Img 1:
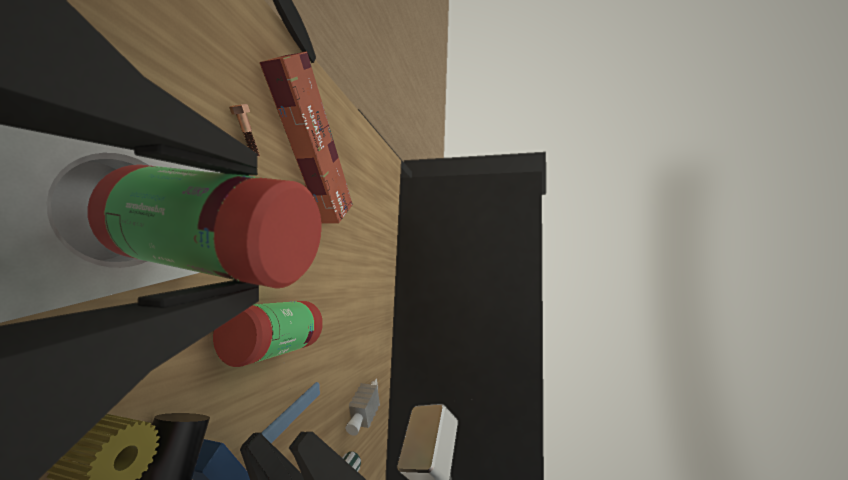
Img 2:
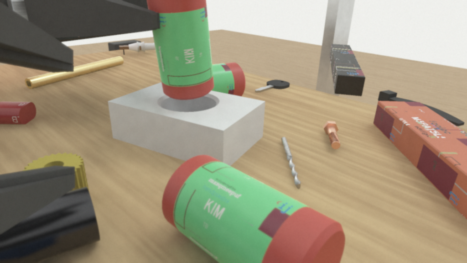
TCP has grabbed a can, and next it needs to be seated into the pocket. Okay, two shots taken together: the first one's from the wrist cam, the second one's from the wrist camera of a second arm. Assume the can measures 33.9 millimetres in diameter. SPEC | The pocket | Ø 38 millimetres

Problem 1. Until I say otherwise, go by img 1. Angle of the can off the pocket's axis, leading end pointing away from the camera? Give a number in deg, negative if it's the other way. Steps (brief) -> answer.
If it were straight, the can would be seen about 35° from end-on
It's seen about 34° from end-on
Its tail end leans 35 - 34 = 1° closer to the camera, so its leading end points farther from the camera
So: 1
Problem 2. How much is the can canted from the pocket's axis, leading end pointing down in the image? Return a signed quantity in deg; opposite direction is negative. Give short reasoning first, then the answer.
Leading end at x=141, y=211
50 mm back along its center line: x=252, y=229
If it were straight, that would be at x=254, y=208
The difference has a component of 20.3 px down in the image
At about 3.07 px/mm, that's 20.3 / 3.07 = 6.6 mm
Its tail end leans asin(6.6 / 50) = 8° that way, so its leading end points up in the image
So: -8
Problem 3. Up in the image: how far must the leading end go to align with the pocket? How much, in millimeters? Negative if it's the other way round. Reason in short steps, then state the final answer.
Leading end at x=141, y=211, pocket at x=123, y=211
Gap along the axis ≈ 7.6 mm
Pushed straight in, it lands at x=126, y=211
Its miss has a component of 0.6 px down in the image
Scale that way ≈ 2.72 px/mm
Offset = 0.6 / 2.72 = 0.2 mm
So: 0.2
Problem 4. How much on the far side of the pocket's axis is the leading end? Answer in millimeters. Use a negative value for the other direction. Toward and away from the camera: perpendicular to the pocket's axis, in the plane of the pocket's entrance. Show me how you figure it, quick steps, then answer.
Img 1: leading end at x=141, y=211, pocket at x=123, y=211
Img 2: leading end at x=189, y=90, pocket at x=188, y=100
Let g be the gap along the axis, d the offset away from img 1's camera, and s the offset downward in img 1
s ≈ 0.2 mm
In img 1 it looks 4.8 mm out along the axis: 0.54 g + 0.84 d = 4.8
In img 2 it looks 6.9 mm out along the axis: 0.94 g - 0.2 d - 0.26 s = 6.9
Solving: g = 7.6 mm, d = 0.8 mm
So: 0.8
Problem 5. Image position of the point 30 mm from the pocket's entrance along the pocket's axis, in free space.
x=186, y=209
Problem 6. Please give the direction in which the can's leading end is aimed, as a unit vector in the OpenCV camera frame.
[-0.95, -0.14, 0.27]
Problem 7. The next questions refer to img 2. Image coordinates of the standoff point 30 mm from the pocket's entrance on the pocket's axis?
x=187, y=56
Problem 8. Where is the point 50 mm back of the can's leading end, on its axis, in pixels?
x=178, y=12
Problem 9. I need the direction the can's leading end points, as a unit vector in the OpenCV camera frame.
[0.05, 0.86, 0.51]
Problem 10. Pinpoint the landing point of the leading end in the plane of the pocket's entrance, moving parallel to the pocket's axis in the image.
x=189, y=101
